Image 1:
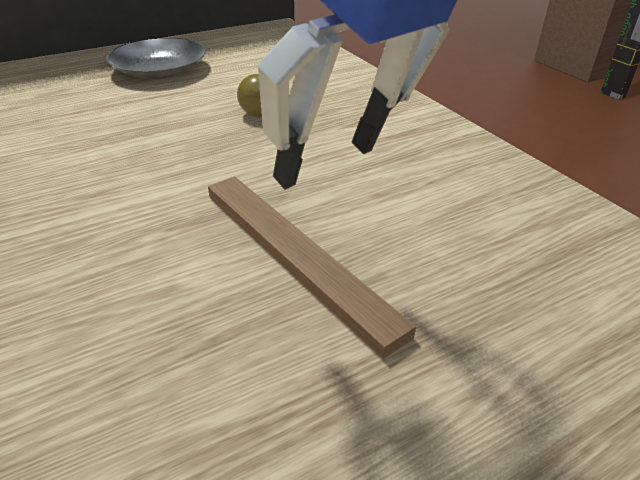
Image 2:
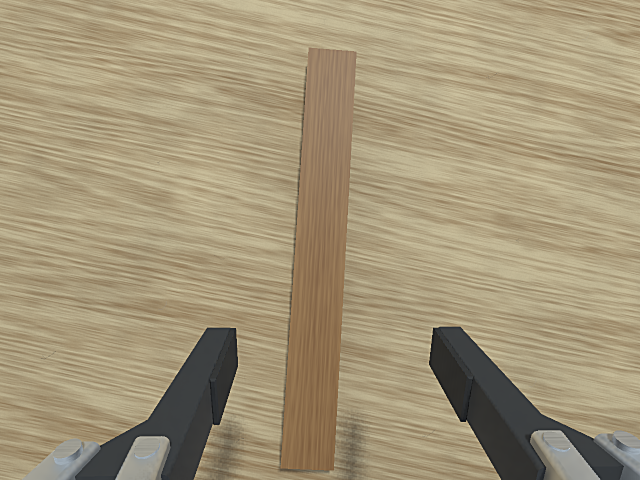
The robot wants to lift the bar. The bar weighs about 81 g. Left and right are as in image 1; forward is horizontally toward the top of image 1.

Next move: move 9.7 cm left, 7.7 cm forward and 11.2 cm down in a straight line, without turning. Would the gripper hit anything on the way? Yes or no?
Yes
